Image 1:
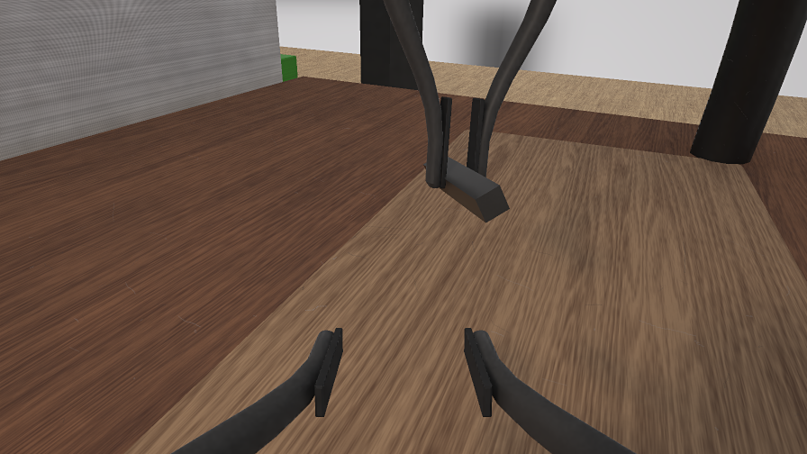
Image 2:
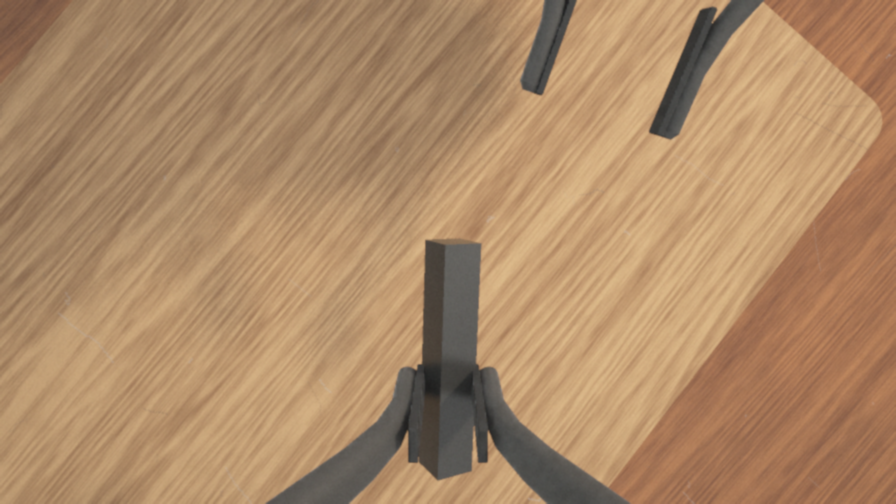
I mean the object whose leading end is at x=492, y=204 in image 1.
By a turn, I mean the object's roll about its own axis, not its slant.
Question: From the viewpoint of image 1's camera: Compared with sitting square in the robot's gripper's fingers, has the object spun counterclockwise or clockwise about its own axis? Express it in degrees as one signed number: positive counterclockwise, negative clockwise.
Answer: 30
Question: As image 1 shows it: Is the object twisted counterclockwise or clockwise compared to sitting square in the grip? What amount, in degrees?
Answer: 30 degrees counterclockwise
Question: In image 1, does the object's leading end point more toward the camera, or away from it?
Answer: Toward
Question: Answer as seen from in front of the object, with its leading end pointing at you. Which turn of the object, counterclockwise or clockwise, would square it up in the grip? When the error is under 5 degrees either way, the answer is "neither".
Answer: Clockwise
